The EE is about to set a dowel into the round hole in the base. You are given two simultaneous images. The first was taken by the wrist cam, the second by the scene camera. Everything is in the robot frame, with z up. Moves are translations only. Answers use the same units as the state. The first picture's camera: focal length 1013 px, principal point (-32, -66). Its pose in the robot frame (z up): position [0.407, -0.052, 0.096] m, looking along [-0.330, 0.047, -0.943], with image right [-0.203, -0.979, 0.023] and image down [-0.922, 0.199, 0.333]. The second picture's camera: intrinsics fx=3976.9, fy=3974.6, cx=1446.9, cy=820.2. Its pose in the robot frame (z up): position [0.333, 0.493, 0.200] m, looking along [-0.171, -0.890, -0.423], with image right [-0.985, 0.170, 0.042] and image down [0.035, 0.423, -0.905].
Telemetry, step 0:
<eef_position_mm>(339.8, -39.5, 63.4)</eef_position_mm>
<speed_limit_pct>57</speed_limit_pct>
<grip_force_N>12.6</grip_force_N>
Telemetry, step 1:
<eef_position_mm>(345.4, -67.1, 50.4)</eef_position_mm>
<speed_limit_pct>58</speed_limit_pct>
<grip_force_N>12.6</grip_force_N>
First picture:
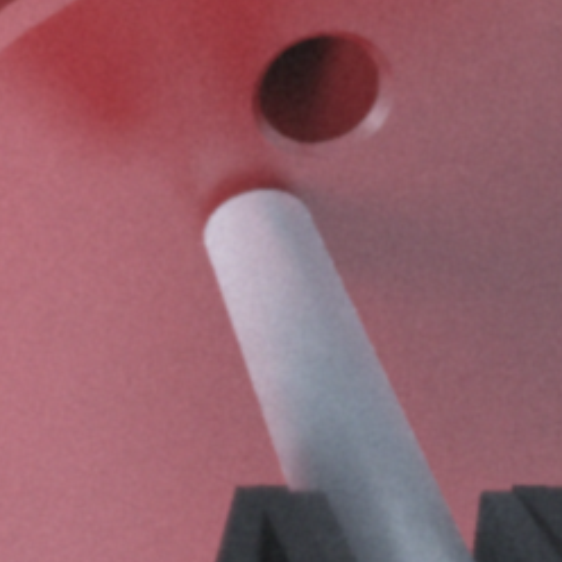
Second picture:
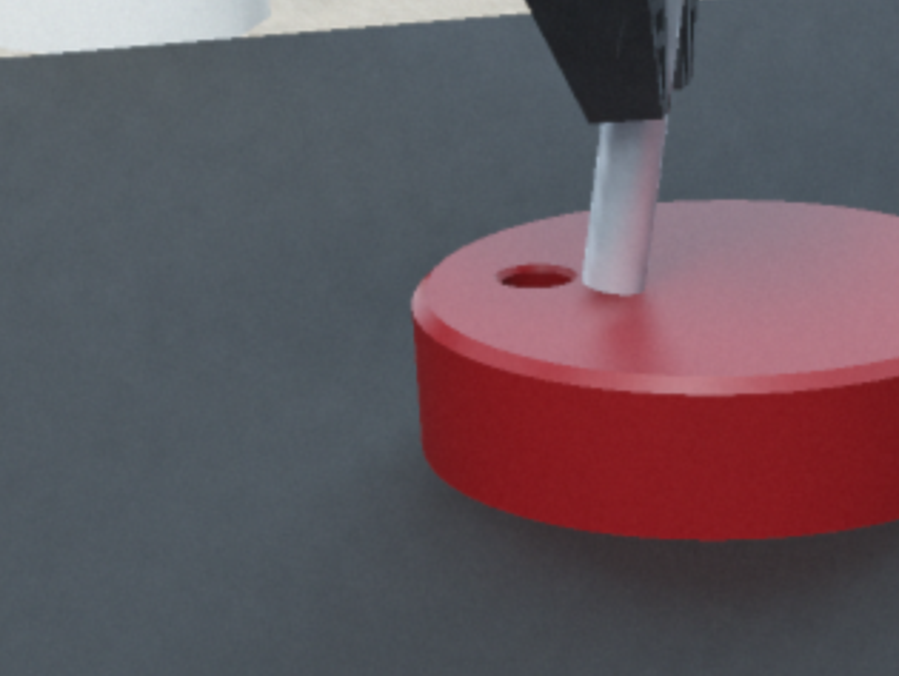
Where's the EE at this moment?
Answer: (345.4, -67.1, 50.4)
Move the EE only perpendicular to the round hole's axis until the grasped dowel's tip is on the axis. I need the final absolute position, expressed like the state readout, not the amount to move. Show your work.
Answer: Now at (345.4, -67.1, 50.4)
Move by (11.1, -6.9, 0.0)
x: 345.4 + 11.1 = 356.5
y: -67.1 - 6.9 = -74.0
z: 50.4 + 0.0 = 50.4
Answer: (356.5, -74.0, 50.4)
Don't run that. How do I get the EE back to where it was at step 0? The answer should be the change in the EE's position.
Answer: (-5.6, 27.6, 13.0)
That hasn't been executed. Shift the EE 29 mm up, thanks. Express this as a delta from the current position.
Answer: (0.0, 0.0, 29.0)
